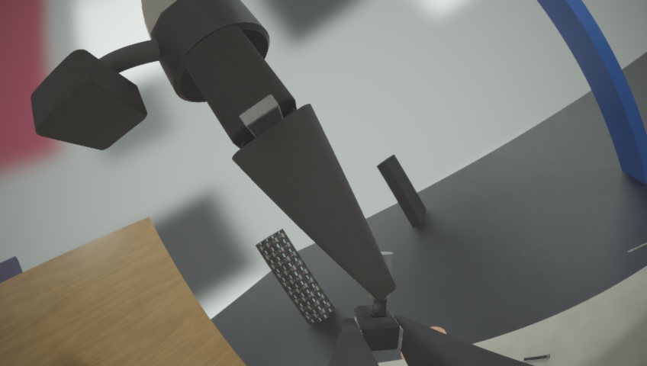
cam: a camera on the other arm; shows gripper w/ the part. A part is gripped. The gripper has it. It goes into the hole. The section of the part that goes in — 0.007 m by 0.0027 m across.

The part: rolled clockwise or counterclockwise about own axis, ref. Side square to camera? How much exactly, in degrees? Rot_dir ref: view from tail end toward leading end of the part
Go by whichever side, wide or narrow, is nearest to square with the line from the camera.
Can't tell exactly from this view: somewhere between 8.0° clockwise and 29.0° counterclockwise. A closer look or another angle would help.
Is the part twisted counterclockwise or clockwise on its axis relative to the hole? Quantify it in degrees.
Unclear from this view: probably between 22.0° clockwise and 15.0° counterclockwise. A closer look or another angle would help.
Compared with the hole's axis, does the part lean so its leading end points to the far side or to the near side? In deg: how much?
near side, 0.1°
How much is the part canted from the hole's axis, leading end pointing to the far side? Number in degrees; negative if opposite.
-0.1
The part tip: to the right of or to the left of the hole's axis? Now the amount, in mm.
left, 0.1 mm
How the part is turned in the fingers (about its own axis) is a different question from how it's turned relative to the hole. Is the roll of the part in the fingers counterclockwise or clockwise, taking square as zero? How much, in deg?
Can't tell exactly from this view: probably between 7.0° clockwise and 30.0° counterclockwise. A closer look or another angle would help.
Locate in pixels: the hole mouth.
(379, 315)
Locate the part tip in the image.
(378, 315)
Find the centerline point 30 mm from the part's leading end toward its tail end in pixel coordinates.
(381, 263)
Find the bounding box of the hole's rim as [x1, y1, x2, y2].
[371, 314, 387, 317]
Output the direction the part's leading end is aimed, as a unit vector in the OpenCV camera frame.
[-0.02, 1.00, -0.08]
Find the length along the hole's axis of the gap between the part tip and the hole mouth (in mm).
0.2 mm
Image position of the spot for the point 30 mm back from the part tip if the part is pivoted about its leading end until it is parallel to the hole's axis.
(381, 263)
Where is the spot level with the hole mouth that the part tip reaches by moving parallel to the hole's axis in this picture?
(378, 315)
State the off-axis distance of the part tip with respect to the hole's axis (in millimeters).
0.1 mm
